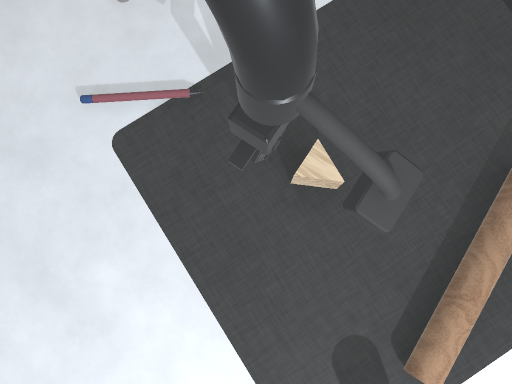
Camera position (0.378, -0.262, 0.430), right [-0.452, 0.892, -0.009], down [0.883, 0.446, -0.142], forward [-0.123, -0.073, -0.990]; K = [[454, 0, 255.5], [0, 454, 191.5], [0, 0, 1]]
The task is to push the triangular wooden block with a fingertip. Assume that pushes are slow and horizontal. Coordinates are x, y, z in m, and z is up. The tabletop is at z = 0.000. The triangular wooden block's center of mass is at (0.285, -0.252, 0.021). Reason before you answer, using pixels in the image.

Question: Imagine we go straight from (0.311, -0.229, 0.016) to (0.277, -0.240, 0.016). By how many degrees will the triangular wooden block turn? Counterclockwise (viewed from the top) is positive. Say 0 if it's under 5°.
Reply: Center of mass: (315, 169)
Path: (325, 207) to (330, 169)
Looking along the push, its line passes 0.014 m right of the center of mass.
Pushing on the right turns it counterclockwise.
Answer: 62
